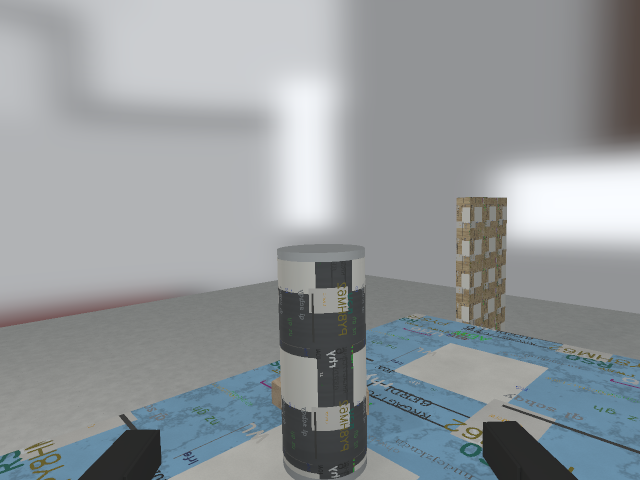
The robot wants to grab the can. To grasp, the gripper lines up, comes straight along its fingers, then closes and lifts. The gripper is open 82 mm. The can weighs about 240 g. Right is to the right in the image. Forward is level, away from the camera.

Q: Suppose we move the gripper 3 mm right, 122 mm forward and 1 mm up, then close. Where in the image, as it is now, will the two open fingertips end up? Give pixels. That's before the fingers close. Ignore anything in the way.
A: (253, 314) and (399, 311)

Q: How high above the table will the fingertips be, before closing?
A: 100 mm

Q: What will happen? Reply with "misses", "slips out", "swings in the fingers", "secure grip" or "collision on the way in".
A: slips out

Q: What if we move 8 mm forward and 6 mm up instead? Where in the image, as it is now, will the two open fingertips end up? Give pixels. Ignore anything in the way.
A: (172, 407) and (470, 400)
